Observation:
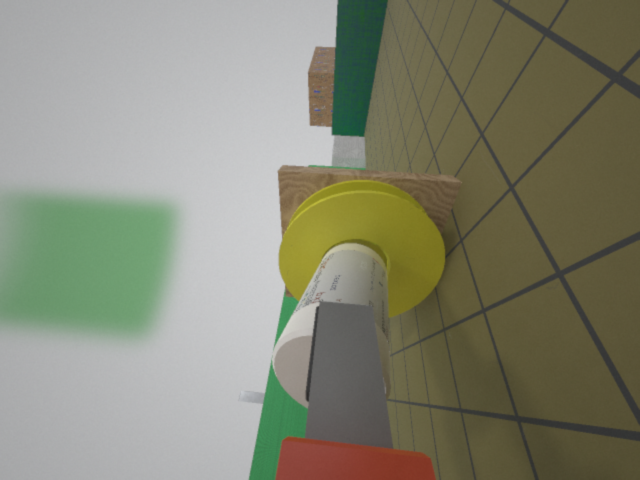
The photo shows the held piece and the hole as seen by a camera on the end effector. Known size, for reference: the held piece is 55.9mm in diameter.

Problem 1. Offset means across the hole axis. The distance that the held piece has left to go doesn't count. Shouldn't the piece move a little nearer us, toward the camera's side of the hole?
No

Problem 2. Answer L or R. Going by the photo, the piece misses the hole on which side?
L

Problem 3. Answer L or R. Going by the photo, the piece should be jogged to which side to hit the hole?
R

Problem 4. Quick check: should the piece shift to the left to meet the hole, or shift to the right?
It should shift to the right.

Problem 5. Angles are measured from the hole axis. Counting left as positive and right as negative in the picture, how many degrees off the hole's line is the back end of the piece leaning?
8°

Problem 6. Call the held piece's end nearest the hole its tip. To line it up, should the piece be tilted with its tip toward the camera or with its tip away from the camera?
Tilt it 11° with its tip toward the camera.

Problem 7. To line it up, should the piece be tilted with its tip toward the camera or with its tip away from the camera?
Tilt it 11° with its tip toward the camera.
